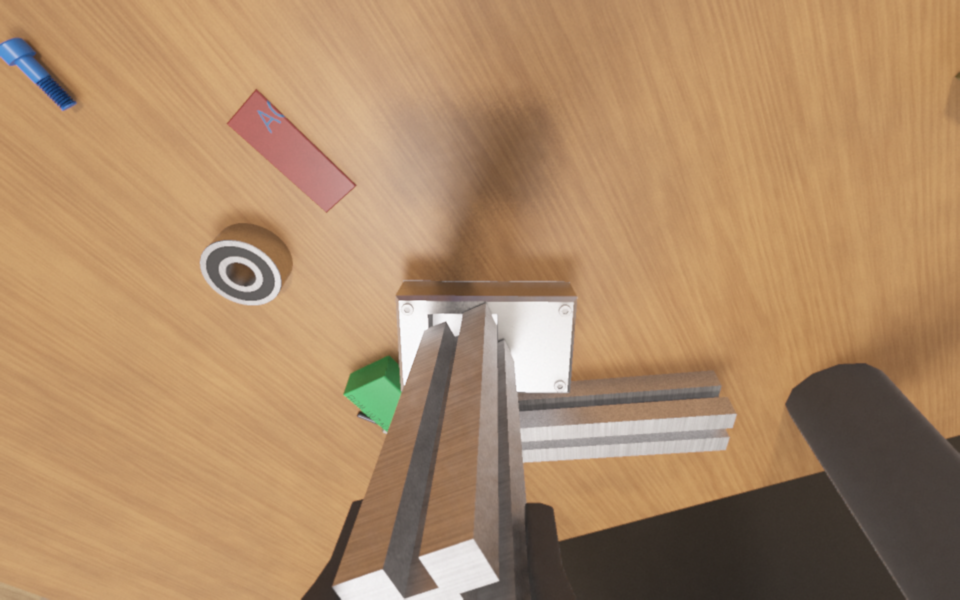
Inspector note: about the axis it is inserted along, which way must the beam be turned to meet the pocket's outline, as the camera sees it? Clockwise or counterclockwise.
clockwise

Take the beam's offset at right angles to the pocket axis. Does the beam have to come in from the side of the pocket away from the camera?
No

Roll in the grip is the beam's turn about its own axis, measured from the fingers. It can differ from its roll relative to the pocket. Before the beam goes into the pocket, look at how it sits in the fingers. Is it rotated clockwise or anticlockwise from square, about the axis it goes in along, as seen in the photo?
It's rotated anticlockwise from square.

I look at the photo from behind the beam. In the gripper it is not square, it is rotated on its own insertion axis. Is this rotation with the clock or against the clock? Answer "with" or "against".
against

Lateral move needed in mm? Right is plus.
-2.9 mm

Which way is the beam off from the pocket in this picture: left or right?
right
